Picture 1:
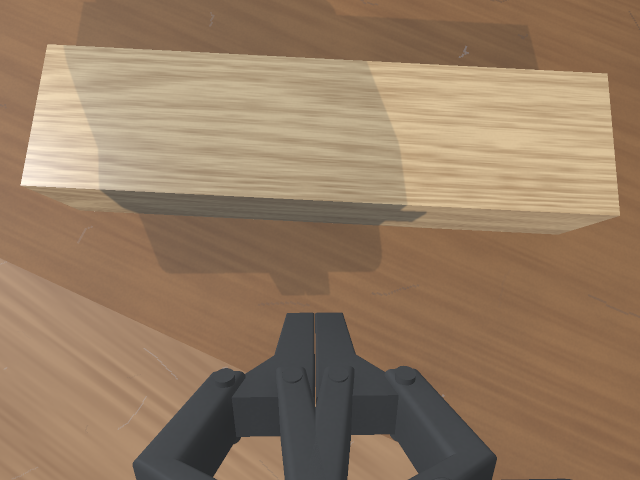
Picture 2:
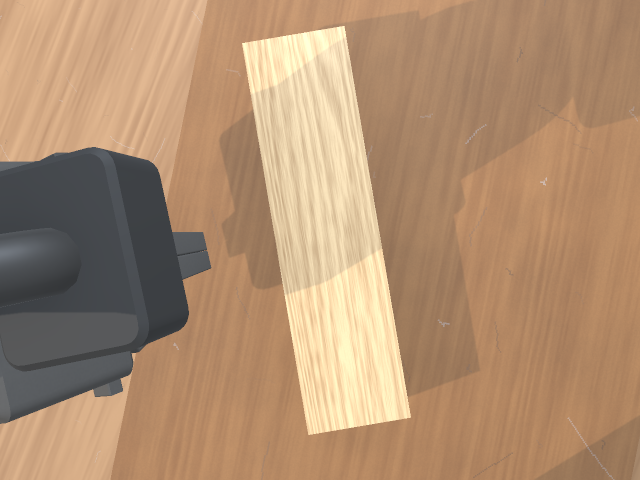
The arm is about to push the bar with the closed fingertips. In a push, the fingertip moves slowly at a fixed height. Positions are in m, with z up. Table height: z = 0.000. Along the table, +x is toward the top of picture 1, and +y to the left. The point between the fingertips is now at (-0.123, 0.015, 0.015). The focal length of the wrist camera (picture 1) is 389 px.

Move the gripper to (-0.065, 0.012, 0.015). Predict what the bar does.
It slides along with almost no turn.

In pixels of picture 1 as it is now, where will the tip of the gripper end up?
(325, 148)

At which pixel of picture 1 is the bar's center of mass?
(323, 147)

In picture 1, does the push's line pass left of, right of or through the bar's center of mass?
Through it
